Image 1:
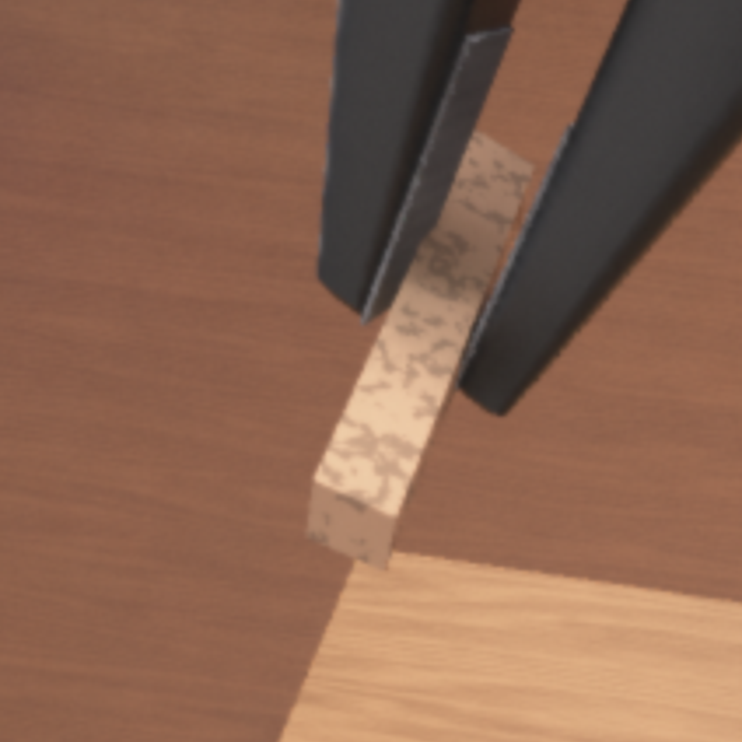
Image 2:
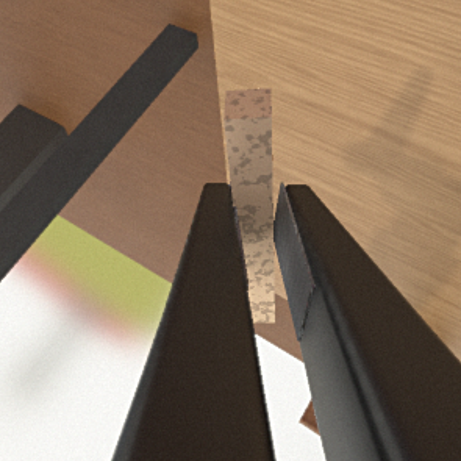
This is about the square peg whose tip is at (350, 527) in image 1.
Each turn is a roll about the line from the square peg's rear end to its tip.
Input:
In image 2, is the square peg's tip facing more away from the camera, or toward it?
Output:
away
